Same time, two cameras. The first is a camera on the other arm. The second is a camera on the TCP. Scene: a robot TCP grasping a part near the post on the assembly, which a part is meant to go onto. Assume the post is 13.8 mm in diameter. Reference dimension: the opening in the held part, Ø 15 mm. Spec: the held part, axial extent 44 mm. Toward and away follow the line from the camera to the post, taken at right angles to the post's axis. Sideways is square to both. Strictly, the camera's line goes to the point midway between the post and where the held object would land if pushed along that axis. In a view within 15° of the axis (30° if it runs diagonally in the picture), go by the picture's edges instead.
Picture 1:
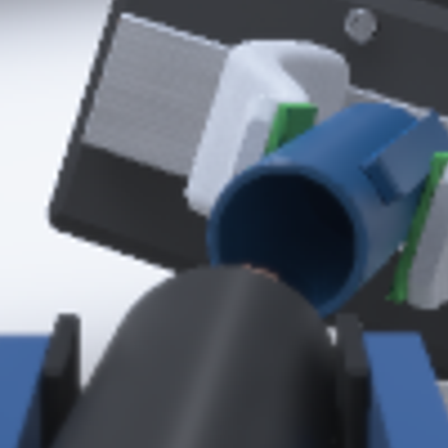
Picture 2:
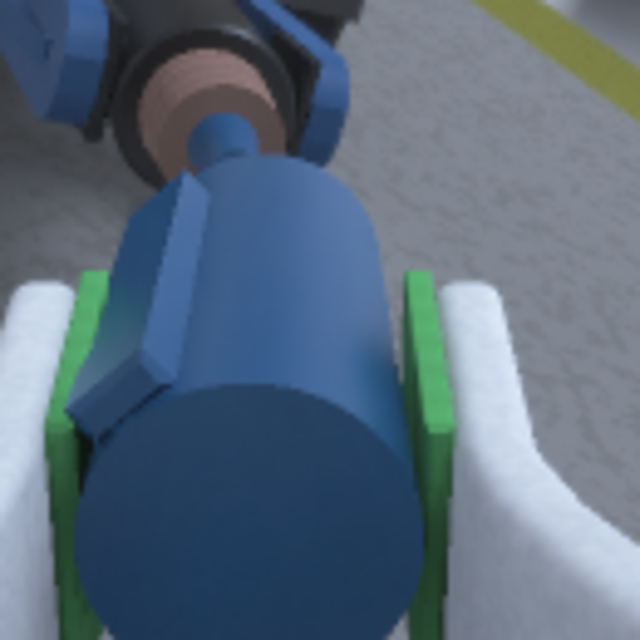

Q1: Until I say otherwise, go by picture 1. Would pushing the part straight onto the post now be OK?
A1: Not yet. Tilt the part's tail end 11° left, pivoting on its leading end. Shift the part 1.7 mm left. Then slide it straight on.
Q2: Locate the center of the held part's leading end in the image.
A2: [286, 243]
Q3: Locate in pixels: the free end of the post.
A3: [247, 309]
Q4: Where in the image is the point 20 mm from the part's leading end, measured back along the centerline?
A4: [330, 206]
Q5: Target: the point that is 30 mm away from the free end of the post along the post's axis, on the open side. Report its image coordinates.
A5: [272, 232]
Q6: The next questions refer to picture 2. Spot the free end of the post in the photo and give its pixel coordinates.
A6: [235, 171]
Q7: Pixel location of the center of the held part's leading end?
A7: [264, 263]
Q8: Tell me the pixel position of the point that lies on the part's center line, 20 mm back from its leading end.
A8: [259, 364]
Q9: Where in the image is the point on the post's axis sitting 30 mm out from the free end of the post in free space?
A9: [297, 287]
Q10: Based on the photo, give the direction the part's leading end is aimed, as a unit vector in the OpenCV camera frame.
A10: [0.00, -0.28, 0.96]
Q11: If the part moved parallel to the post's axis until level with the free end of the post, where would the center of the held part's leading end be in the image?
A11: [217, 168]
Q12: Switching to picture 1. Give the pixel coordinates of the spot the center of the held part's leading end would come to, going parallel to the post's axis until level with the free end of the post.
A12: [265, 310]
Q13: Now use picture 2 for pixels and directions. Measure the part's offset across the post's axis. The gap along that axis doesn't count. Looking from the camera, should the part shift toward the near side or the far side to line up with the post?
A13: Far side
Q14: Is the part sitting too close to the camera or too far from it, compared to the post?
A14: Too close
